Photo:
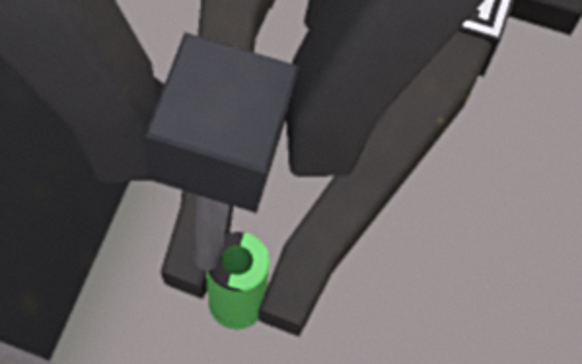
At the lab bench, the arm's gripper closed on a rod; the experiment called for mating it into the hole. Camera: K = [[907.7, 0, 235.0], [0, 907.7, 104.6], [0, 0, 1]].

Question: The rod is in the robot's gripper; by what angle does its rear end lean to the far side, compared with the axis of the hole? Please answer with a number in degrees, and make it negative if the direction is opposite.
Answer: -6.9
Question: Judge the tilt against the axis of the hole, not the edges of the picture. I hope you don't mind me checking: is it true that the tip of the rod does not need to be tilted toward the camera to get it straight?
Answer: No
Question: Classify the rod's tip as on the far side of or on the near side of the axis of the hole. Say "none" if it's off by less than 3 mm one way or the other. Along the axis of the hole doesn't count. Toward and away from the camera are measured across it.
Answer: none
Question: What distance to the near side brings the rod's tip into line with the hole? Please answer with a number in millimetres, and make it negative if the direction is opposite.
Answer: -0.1
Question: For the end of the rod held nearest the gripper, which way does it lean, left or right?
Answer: right
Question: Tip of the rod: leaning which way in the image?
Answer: Left
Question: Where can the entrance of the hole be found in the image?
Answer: (237,260)
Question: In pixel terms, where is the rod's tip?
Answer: (207,258)
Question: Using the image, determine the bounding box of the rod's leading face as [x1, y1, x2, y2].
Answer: [196, 247, 217, 268]
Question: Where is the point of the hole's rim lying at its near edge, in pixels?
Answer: (238,275)
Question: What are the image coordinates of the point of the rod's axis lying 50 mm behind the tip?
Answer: (217,166)
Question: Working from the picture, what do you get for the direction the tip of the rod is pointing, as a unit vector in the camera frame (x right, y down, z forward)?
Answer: [-0.06, 0.44, 0.90]
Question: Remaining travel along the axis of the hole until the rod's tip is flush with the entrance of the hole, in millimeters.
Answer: 1.7 mm
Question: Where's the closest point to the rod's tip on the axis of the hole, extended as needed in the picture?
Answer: (237,256)
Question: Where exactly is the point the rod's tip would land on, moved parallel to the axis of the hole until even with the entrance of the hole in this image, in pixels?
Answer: (207,261)
